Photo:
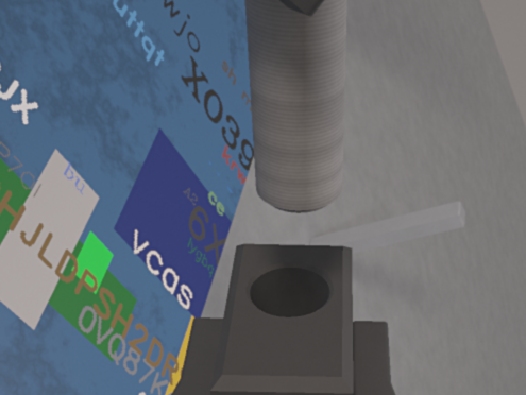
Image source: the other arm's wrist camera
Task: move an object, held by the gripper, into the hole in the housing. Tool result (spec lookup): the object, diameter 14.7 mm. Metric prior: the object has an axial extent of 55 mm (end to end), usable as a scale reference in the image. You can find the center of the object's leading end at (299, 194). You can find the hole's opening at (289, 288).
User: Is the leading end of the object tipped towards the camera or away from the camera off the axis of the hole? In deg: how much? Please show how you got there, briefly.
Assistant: If it were straight, the object would be seen about 58° from end-on
It's seen about 58° from end-on
Its back end leans 58 - 58 = 0°
Answer: 0°

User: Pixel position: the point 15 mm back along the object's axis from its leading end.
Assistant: (297, 113)

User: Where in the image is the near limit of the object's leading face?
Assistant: (299, 213)

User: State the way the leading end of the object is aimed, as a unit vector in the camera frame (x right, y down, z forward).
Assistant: [-0.02, 0.74, 0.67]

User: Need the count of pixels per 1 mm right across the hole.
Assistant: 5.3

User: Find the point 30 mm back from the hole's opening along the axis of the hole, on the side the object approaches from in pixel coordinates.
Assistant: (285, 147)

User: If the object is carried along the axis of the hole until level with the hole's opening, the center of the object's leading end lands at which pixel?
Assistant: (300, 290)

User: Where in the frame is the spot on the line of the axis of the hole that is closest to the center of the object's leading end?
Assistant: (287, 192)
